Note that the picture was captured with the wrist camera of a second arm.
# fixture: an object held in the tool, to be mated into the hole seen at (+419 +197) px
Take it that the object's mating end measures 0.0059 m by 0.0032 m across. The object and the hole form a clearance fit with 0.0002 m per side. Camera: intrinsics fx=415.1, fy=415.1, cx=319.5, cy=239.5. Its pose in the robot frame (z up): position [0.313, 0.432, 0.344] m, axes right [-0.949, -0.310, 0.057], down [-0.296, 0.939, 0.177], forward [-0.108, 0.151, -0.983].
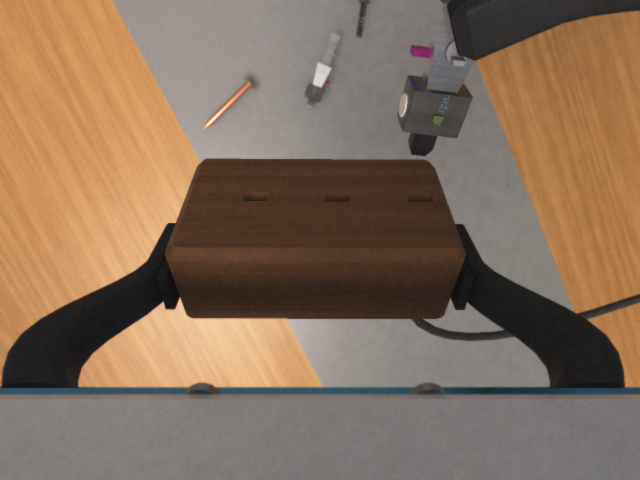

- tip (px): (417, 153)
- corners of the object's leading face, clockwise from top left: (410, 150), (423, 152), (425, 156), (411, 154)
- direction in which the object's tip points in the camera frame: [-0.13, 0.74, 0.66]
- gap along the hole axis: 6.5 mm
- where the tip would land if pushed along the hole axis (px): (413, 174)
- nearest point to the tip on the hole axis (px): (424, 176)
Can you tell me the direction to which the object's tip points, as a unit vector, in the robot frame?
[-0.17, 0.83, -0.53]
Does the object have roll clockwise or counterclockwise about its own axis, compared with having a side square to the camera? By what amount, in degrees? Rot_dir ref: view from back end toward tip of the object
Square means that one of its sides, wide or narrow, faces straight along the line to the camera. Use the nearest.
counterclockwise, 19°
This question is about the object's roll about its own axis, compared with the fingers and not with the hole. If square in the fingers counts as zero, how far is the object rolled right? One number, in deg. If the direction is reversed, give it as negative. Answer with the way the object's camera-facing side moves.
0
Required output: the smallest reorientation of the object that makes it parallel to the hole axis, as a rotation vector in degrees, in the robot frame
[-2, 3, 6]
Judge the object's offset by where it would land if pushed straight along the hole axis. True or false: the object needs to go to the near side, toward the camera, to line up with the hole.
True
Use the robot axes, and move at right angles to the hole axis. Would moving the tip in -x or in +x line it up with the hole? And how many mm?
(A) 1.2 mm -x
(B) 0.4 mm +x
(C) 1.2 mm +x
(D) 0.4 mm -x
A
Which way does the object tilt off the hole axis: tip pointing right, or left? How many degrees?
left, 6°
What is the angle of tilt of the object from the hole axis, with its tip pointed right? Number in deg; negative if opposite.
-6
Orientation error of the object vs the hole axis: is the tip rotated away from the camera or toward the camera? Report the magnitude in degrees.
toward, 3°
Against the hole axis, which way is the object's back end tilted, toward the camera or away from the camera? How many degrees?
away, 3°
